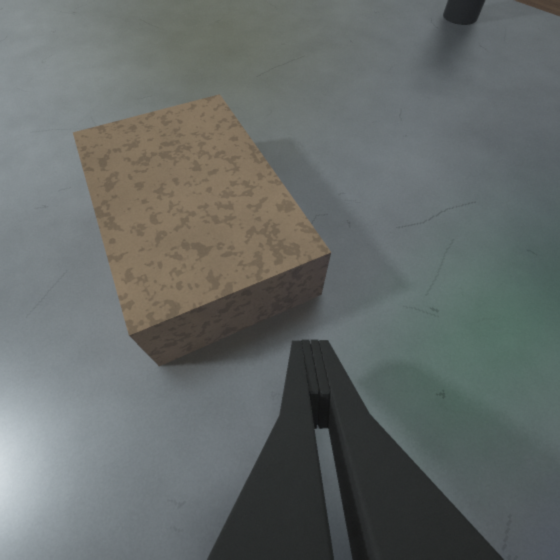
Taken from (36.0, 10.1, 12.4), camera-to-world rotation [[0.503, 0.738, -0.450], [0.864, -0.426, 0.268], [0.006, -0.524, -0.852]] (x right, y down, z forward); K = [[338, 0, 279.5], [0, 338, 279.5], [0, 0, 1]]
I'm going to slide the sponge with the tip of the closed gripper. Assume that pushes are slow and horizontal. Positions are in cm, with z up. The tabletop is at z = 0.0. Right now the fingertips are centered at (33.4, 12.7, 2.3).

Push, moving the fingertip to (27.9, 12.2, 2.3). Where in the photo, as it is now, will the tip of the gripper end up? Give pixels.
(217, 237)

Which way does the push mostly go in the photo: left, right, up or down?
up

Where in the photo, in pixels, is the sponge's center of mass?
(193, 211)

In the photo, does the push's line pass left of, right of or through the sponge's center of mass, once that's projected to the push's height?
Through it

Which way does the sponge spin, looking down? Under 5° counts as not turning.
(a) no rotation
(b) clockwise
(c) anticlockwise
a
